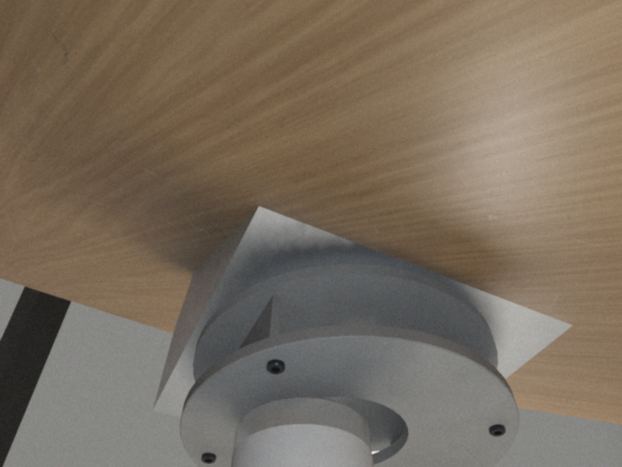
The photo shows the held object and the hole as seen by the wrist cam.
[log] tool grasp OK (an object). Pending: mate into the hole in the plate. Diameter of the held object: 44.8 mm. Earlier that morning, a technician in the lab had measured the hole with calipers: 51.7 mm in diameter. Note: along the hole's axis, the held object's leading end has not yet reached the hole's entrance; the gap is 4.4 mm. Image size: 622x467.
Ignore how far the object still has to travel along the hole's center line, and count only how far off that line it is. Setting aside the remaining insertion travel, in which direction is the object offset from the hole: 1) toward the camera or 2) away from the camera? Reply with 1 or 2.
1

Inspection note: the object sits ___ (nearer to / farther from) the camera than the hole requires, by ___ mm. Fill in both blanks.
Nearer to, 13 mm
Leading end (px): [302, 430]
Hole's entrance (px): [336, 437]
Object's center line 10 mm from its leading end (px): [302, 459]
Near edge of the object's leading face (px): [300, 395]
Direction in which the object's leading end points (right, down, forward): [-0.01, -0.63, 0.77]
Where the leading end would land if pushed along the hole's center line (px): [302, 417]
